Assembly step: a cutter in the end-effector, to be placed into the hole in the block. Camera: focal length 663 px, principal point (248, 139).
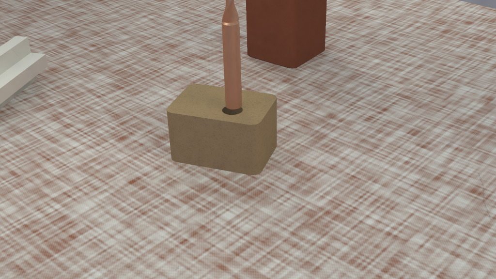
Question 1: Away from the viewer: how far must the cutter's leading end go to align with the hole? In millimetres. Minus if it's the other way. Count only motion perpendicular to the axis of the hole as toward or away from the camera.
0.0
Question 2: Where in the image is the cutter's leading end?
(233, 106)
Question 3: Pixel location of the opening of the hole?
(232, 109)
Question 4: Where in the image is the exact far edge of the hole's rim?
(232, 105)
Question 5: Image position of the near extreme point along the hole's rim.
(232, 114)
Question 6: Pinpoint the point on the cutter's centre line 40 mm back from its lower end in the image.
(230, 12)
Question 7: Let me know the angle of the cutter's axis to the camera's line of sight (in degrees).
62 degrees
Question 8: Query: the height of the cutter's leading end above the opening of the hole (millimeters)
1.4 mm
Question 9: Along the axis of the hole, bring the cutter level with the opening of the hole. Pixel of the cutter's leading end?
(233, 109)
